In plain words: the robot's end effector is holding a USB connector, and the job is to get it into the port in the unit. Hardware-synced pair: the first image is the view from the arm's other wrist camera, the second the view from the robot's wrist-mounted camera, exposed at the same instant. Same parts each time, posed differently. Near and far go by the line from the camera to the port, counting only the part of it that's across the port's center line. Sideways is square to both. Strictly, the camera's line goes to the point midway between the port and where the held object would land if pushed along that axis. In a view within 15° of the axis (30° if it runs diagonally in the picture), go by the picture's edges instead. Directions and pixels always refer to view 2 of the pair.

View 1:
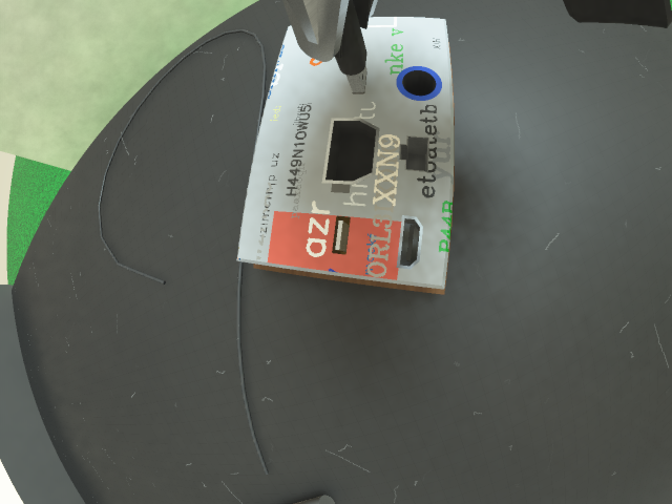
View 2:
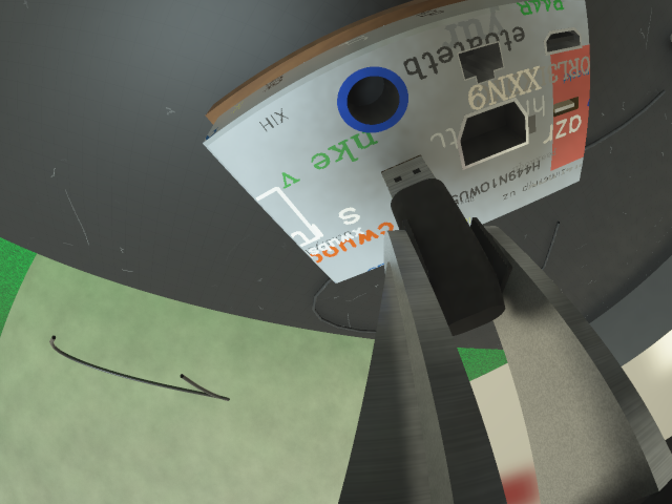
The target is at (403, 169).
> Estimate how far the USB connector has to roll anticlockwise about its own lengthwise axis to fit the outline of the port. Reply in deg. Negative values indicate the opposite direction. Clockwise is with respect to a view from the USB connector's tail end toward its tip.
0

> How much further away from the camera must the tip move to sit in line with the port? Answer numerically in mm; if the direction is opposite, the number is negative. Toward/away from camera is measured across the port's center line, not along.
0.1

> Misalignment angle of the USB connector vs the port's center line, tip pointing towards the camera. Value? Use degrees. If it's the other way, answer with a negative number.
0

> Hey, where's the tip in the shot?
(403, 169)

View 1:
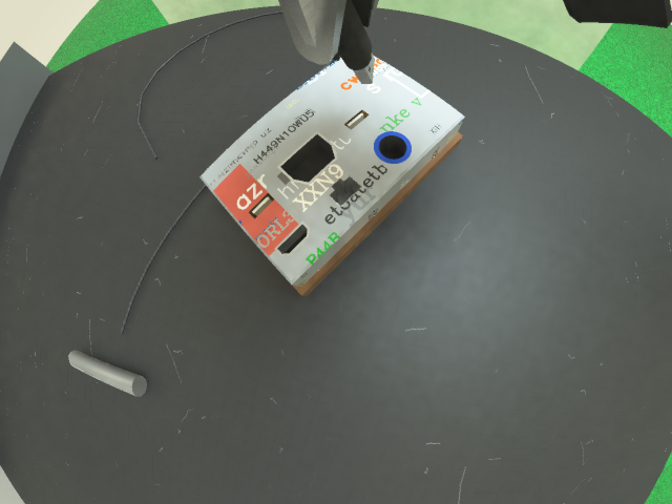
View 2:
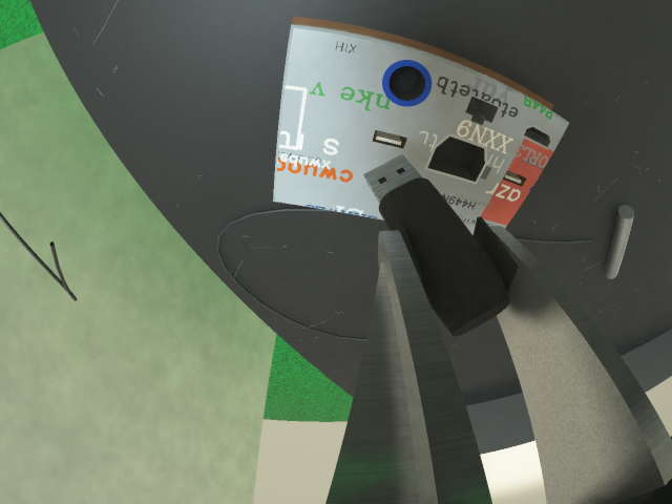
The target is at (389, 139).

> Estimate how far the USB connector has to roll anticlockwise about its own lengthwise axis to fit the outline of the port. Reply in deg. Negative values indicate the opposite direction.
-36

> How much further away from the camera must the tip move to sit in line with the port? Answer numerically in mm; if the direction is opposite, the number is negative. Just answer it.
5.1

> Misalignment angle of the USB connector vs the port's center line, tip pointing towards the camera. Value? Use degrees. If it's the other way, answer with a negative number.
10

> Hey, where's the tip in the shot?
(384, 169)

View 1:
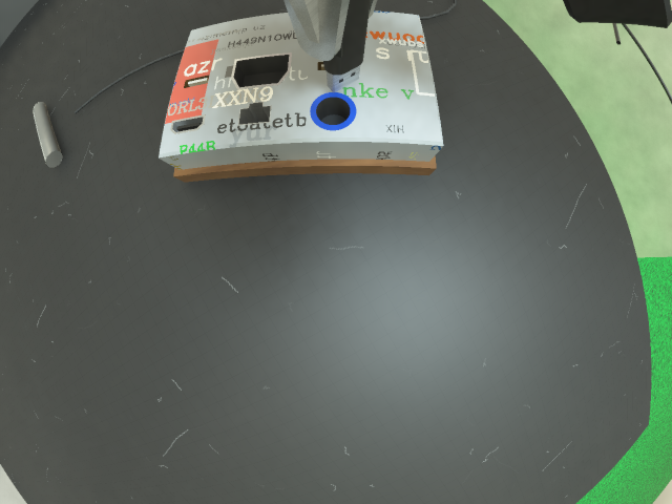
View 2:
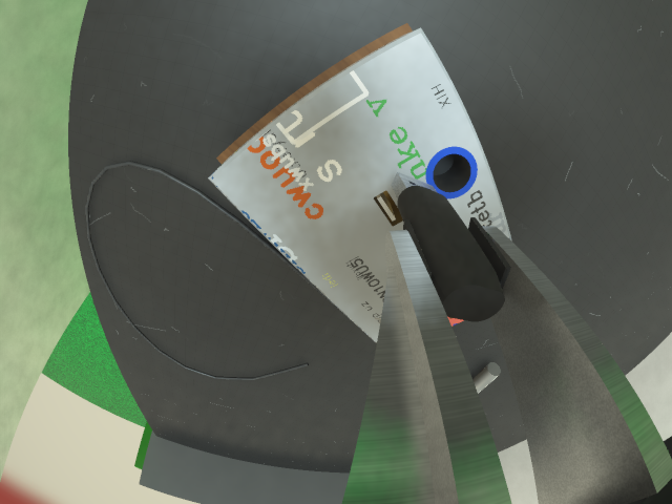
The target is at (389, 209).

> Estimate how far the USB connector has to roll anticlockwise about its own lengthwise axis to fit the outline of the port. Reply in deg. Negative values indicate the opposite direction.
-36

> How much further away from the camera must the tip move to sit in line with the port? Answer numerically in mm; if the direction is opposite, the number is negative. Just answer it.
4.8

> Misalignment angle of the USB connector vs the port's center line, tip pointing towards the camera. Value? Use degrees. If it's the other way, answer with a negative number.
0

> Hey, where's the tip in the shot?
(412, 185)

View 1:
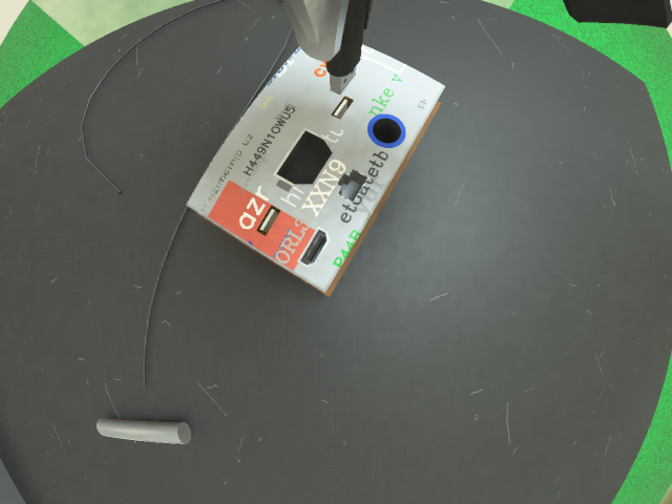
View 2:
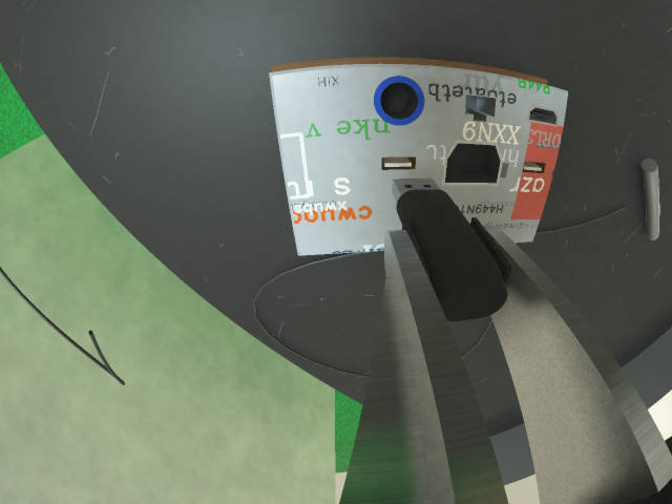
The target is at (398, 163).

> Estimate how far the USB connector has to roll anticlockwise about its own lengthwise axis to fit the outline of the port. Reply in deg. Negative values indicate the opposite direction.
0

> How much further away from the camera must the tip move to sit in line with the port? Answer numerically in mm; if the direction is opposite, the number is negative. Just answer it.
0.0

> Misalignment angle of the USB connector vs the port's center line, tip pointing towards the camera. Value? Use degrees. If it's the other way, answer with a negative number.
0

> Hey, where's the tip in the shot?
(412, 185)
